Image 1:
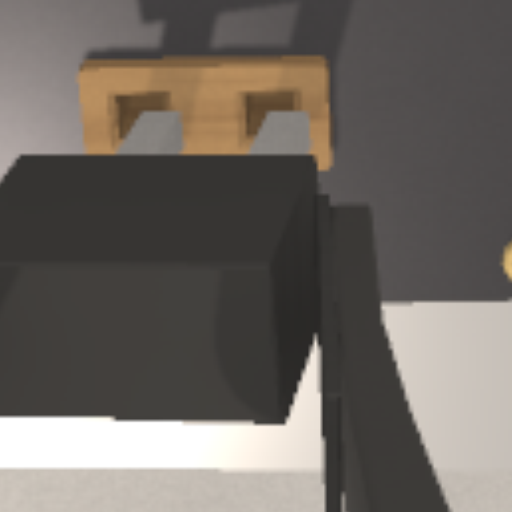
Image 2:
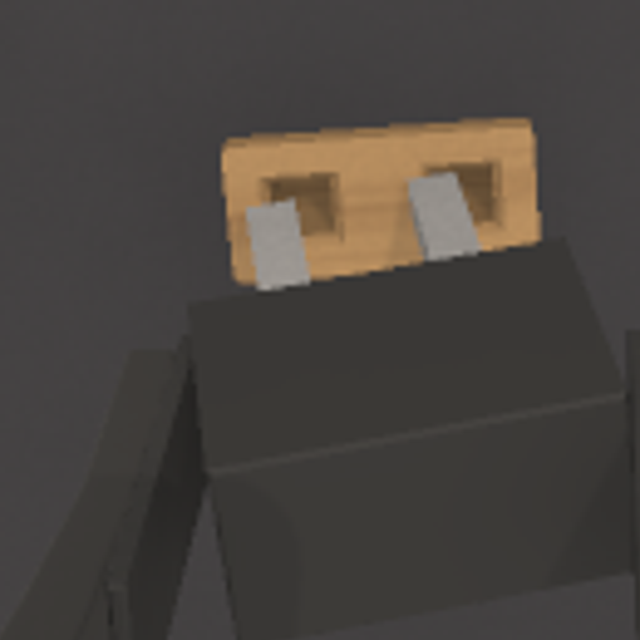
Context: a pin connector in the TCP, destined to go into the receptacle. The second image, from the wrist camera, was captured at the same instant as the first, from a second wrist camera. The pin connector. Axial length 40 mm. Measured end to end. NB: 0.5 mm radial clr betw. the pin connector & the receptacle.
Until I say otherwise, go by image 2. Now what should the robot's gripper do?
Tilt the pin connector's back end 8 degrees left and 4 degrees to the near side, pivoting on its tip. Roll it 3 degrees clockwise, as seen from its back end. Move the pin connector 2.1 mm right. Then slide it straight in.

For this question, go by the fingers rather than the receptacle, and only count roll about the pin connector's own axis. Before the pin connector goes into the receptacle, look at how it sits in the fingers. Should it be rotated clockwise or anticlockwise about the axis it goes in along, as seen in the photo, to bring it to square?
It should be rotated clockwise.

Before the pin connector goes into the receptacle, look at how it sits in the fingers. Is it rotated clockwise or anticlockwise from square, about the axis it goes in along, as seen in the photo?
It's rotated anticlockwise from square.
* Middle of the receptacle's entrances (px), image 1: (204, 120)
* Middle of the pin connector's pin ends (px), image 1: (226, 128)
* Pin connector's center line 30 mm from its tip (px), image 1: (144, 281)
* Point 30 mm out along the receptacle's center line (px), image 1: (169, 298)
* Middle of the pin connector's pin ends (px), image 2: (353, 211)
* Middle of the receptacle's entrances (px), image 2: (382, 205)
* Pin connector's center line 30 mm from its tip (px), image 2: (409, 433)
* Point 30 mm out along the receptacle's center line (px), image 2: (379, 398)
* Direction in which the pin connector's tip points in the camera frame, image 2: [-0.18, -0.39, 0.90]
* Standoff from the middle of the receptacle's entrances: 1.3 mm
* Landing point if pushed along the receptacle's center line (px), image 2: (354, 204)
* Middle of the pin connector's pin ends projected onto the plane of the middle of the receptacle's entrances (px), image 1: (227, 122)
